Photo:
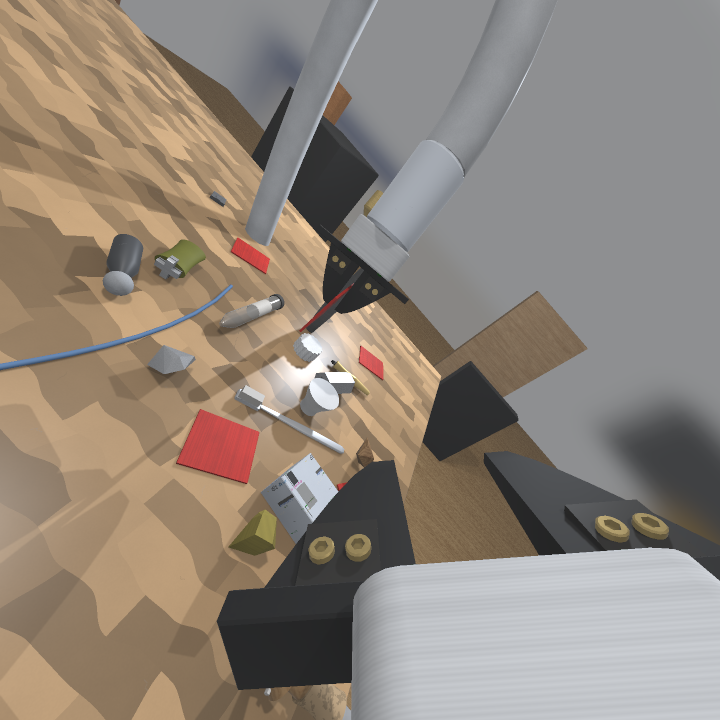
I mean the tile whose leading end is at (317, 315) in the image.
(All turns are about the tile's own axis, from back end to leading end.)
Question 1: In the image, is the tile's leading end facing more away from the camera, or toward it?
toward
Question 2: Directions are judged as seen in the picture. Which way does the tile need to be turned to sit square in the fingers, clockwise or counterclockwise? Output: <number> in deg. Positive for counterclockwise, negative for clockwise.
+10.6
